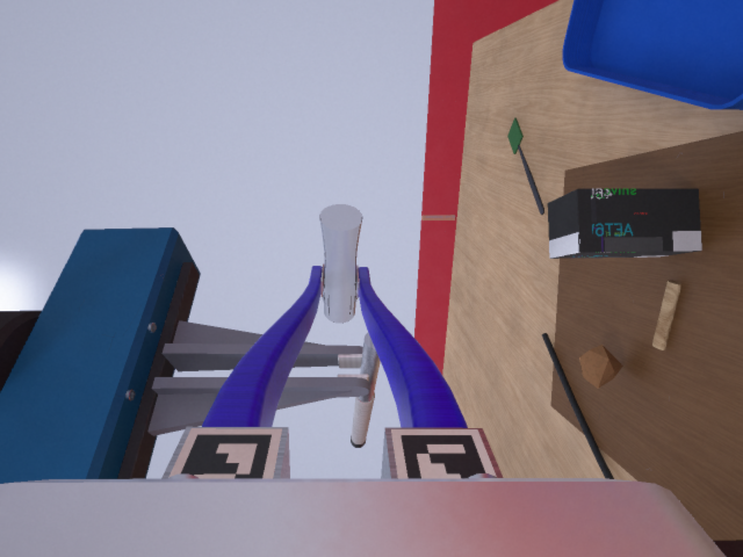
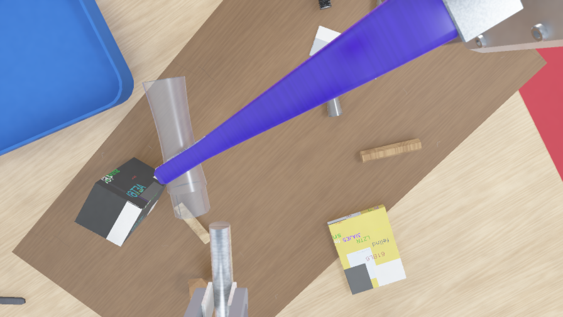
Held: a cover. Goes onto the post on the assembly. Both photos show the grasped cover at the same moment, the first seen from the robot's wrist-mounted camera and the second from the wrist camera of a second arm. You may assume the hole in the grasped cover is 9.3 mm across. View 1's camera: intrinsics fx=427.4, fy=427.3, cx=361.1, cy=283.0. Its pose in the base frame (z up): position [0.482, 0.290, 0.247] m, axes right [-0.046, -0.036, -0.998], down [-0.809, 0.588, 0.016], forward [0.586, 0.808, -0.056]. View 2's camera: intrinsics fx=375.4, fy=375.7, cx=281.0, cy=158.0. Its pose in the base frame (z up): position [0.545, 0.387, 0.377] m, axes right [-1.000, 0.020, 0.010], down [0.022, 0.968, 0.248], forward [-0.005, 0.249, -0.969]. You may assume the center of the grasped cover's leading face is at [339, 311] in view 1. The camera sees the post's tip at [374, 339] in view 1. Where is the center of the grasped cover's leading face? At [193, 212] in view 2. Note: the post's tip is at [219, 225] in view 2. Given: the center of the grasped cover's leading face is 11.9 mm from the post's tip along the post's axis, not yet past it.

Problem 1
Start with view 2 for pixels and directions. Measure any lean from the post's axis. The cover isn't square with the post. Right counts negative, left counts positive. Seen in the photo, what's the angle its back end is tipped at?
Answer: 7°
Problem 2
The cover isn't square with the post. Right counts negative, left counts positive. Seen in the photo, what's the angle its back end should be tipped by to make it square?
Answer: -7°
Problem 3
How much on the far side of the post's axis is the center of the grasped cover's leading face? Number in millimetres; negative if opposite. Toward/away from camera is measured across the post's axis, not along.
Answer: -13.2
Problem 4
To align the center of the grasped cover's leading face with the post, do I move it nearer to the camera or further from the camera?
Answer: further
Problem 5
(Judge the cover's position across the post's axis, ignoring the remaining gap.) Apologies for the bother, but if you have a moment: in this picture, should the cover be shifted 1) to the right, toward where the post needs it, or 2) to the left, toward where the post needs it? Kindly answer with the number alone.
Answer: 1
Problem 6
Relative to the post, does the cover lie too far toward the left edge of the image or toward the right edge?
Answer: It lies too far toward the left edge.
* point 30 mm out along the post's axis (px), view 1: [380, 300]
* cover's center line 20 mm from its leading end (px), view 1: [340, 277]
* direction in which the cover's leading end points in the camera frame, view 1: [-0.05, 0.69, 0.72]
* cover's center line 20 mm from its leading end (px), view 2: [181, 160]
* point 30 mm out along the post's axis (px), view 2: [215, 155]
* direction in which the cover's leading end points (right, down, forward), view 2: [0.15, 0.96, 0.23]
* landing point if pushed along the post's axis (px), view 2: [195, 241]
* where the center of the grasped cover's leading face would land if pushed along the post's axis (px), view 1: [339, 325]
